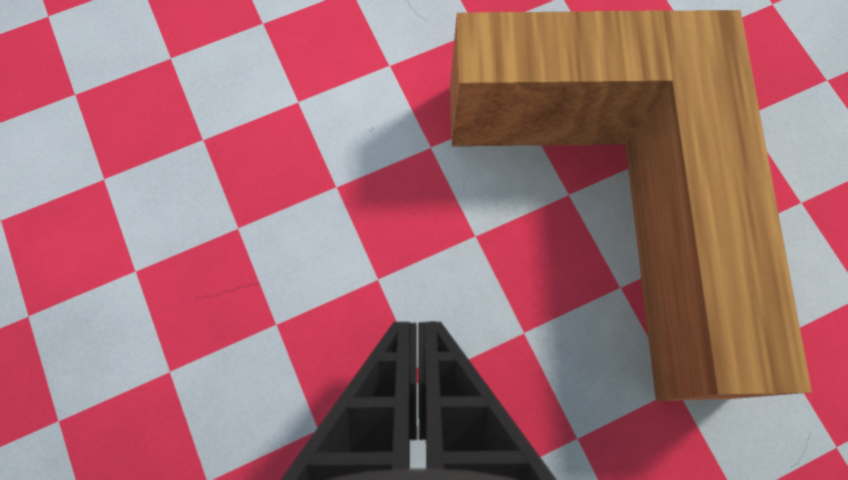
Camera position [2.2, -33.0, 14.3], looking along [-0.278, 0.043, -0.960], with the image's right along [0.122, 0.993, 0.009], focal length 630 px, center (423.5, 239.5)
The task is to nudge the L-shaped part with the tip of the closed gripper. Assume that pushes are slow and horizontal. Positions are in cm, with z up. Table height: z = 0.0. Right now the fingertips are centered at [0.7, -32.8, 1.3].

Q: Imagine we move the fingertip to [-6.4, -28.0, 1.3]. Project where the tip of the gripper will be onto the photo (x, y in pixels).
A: [580, 27]

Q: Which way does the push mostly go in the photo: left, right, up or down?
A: up

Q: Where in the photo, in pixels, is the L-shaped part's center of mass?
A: [642, 163]

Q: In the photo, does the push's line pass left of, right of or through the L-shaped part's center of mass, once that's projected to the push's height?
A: Left of it

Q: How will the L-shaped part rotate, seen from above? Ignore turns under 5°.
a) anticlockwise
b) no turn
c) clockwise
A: c
